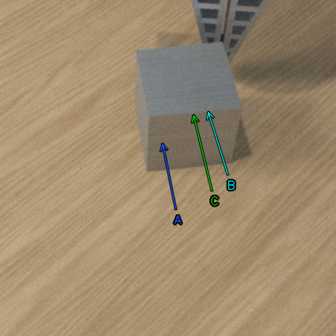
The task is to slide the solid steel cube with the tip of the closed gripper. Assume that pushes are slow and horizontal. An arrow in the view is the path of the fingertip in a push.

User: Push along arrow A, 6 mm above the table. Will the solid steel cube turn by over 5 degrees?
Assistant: Yes.
